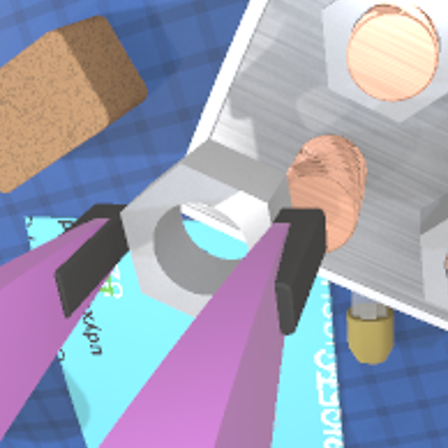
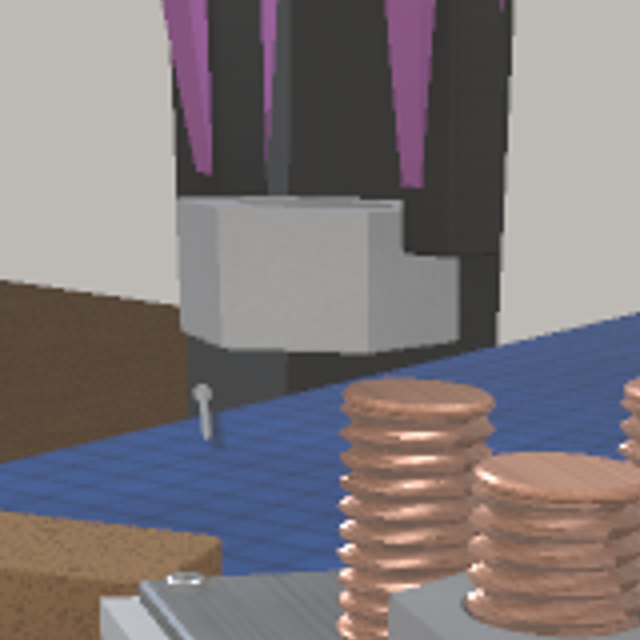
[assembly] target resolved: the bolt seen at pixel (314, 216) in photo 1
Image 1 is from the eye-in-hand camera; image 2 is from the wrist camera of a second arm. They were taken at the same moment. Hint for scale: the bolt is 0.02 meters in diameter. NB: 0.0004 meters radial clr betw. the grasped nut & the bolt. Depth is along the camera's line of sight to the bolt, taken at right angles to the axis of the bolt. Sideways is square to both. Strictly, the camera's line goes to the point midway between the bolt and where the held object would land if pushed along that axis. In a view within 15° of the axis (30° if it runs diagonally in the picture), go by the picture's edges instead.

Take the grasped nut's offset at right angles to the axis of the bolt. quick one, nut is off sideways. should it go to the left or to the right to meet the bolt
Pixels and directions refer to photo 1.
to the right

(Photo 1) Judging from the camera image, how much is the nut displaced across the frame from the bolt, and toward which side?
18 mm toward the left

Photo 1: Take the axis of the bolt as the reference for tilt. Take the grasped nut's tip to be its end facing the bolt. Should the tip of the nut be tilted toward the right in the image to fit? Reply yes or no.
no

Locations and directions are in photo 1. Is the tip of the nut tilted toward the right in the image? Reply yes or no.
yes
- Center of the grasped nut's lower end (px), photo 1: (224, 217)
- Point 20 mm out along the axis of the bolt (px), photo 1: (300, 256)
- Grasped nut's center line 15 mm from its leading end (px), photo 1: (203, 246)
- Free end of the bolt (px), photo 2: (418, 391)
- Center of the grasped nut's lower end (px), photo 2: (319, 337)
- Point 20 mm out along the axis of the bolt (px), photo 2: (424, 229)
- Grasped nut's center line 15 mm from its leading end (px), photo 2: (316, 219)
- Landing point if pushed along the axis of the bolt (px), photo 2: (318, 366)
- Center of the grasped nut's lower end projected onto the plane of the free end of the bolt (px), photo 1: (229, 210)
